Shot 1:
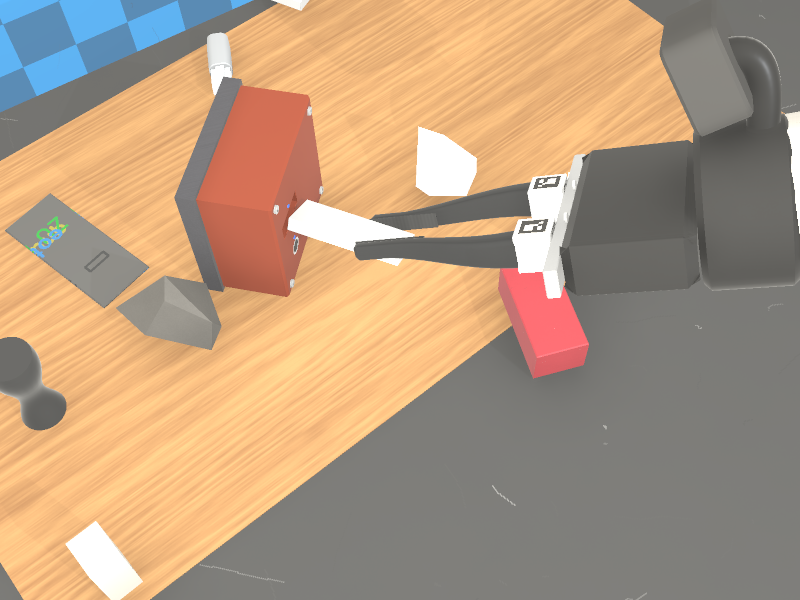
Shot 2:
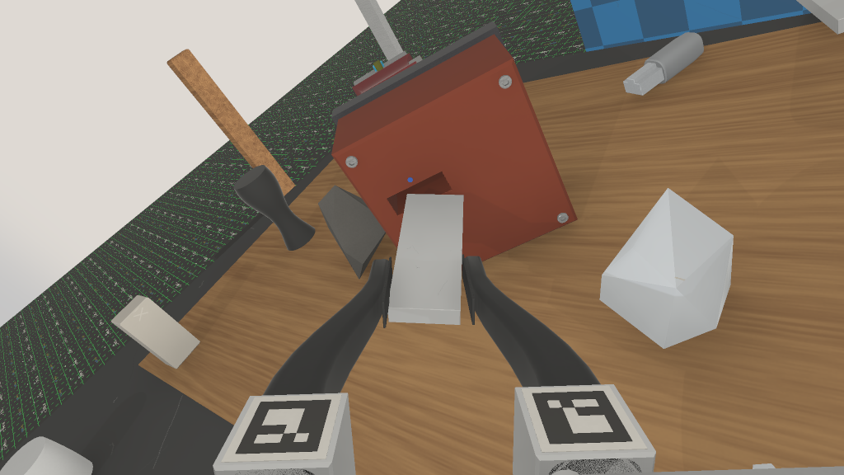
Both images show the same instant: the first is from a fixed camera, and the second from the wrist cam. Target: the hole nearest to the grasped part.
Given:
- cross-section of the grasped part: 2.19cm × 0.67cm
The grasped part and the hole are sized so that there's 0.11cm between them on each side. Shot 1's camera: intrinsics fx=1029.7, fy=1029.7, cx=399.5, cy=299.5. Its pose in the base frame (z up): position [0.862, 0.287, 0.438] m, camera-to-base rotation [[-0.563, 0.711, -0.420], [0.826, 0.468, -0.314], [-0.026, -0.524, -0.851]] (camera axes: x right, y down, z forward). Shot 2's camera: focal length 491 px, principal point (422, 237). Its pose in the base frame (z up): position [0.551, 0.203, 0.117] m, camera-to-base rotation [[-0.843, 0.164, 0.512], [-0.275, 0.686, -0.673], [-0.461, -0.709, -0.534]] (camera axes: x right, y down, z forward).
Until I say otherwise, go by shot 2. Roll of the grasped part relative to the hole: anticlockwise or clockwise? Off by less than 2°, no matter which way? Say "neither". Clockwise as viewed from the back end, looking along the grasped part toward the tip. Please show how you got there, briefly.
Across its tip, its midline runs from (407, 200) to (463, 201)
Matched to the hole, that would run from (410, 210) to (460, 191)
So it's rolled about 26° clockwise
Final answer: Clockwise
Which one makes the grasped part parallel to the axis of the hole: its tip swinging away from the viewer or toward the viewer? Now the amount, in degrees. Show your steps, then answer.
If it were straight, the grasped part would be seen about 31° from end-on
It's seen about 36° from end-on
Its back end leans 36 - 31 = 5° away from the viewer, so its tip points toward the viewer
Final answer: Away, 5°
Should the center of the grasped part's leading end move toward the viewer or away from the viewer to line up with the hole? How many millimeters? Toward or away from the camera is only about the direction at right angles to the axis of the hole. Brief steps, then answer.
Shot 2: tip at (435, 201), hole at (419, 194)
Shot 1: tip at (297, 214), hole at (289, 215)
Let g be the gap along the axis, d the offset away from shot 2's camera, and s the offset to the right in shot 2
s ≈ 5.9 mm
In shot 2 it looks 3.4 mm out along the axis: 0.5 g + 0.86 d - 0.03 s = 3.4
In shot 1 it looks 3.6 mm out along the axis: 0.97 g + 0.14 d + 0.2 s = 3.6
Solving: g = 2.1 mm, d = 3.0 mm
Final answer: Toward, 3.0 mm
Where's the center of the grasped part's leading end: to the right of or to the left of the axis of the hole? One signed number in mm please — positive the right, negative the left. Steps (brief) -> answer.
Tip at (435, 201), hole at (419, 194)
Gap along the axis ≈ 2.0 mm
Pushed straight in, it lands at (434, 198)
Its miss has a component of 14.9 px to the right
Scale that way ≈ 2.54 px/mm
Offset = 14.9 / 2.54 = 5.9 mm
Final answer: 5.9
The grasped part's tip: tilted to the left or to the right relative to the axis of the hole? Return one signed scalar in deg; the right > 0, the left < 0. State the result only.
9
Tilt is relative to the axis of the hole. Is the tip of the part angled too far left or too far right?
Too far right
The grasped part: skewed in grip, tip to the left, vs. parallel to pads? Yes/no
No
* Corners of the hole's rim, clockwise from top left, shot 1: (295, 190), (297, 201), (284, 239), (282, 229)
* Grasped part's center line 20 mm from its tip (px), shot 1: (333, 226)
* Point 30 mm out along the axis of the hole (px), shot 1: (348, 224)
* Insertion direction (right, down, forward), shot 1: [-0.98, -0.16, 0.13]
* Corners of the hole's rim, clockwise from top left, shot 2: (386, 198), (441, 171), (451, 189), (397, 215)
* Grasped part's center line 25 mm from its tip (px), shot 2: (431, 242)
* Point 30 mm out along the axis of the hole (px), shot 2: (424, 238)
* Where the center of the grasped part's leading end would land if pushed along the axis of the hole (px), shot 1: (293, 213)
